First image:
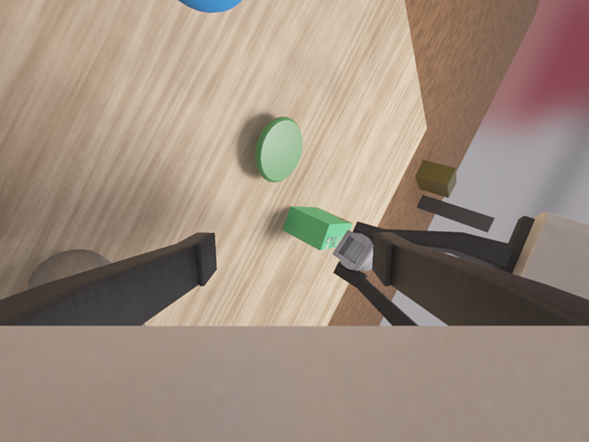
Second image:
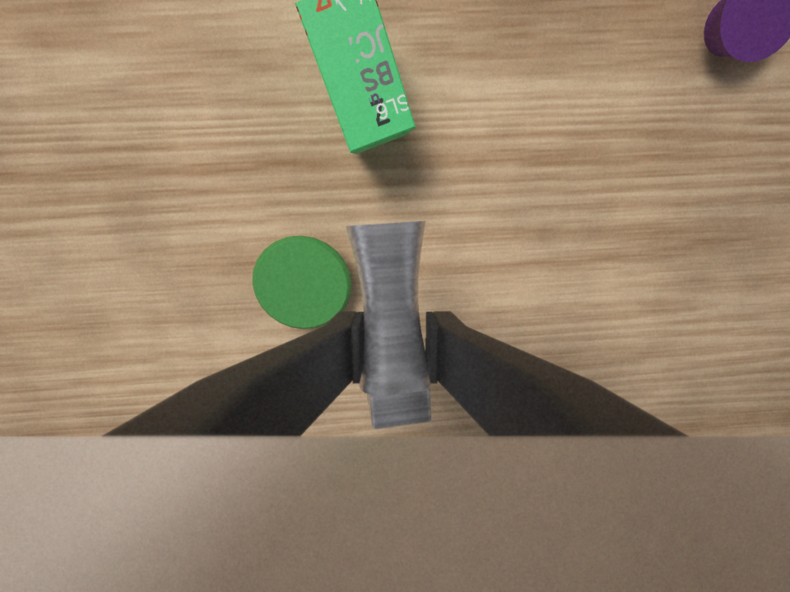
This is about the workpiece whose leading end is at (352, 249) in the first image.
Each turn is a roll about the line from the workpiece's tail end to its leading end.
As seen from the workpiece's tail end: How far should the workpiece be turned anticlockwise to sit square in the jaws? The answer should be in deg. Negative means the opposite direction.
-9
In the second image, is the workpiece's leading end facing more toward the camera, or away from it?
away
